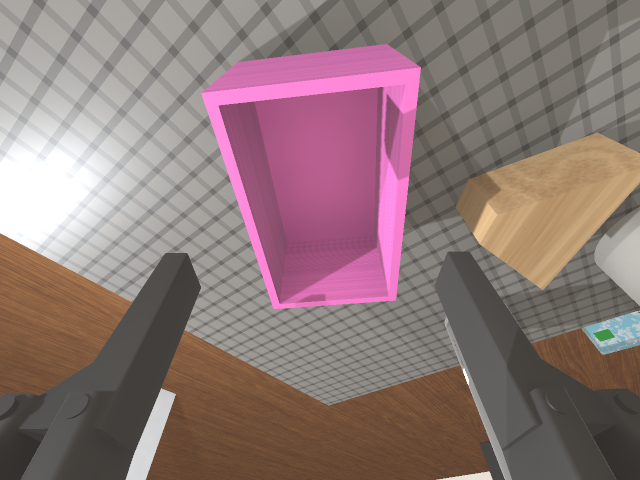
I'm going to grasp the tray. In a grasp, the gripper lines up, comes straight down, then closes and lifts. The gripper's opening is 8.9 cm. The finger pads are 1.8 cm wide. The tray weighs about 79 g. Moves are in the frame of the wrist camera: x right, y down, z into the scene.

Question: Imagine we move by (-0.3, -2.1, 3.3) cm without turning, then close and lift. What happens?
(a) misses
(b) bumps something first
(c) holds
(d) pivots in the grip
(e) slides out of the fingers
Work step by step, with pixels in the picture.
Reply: Open fingertips: (217, 219) and (404, 218)
Their height above the table: 3.7 cm
Way in: clear.
The fingers overlap it by 1.6 cm from their tips.
Width at the pads: 6.6 cm
Once gripped, the pads press on it head-on.
Weight: about 79 g
Center of mass: (323, 186), 0.9 cm horizontally from the middle of where it's gripped
The pads can hold that.
Answer: c

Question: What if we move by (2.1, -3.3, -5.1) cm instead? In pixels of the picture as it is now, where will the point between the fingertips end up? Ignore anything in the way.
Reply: (429, 123)

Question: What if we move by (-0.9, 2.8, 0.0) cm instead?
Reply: (292, 348)
